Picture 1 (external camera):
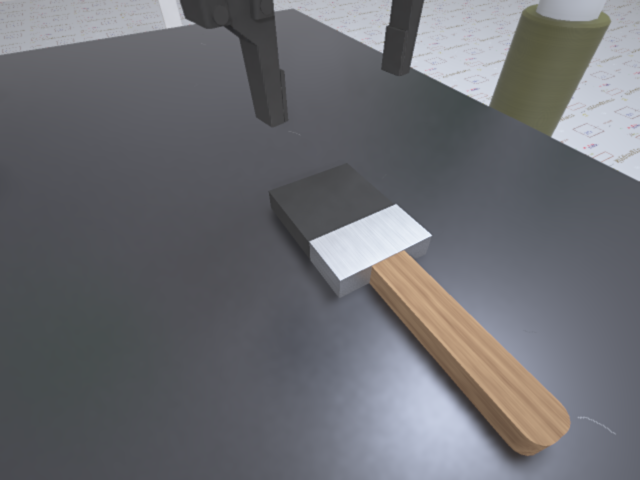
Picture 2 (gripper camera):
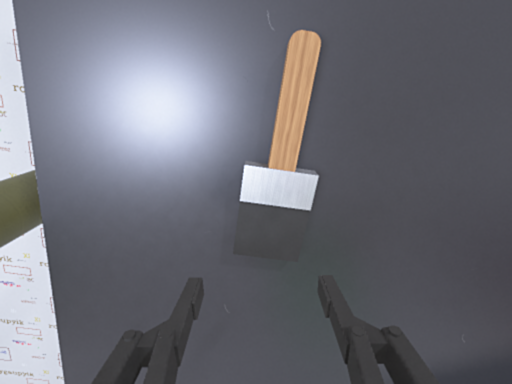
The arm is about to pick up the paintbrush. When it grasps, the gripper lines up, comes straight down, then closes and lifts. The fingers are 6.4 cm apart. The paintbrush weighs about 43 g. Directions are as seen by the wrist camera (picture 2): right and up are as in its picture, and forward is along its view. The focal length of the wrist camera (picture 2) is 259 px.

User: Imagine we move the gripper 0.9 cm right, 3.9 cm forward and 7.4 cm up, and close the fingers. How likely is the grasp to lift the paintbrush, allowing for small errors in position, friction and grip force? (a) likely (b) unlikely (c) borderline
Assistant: a

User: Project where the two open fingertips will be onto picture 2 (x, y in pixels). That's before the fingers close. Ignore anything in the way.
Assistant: (227, 162) and (317, 160)

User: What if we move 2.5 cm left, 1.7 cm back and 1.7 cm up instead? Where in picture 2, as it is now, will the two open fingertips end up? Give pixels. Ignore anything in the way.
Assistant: (145, 263) and (275, 260)

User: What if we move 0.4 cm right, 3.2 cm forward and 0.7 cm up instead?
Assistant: (218, 259) and (312, 257)

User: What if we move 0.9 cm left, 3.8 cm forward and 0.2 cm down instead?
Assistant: (201, 268) and (291, 266)

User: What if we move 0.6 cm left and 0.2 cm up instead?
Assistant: (192, 281) and (307, 279)
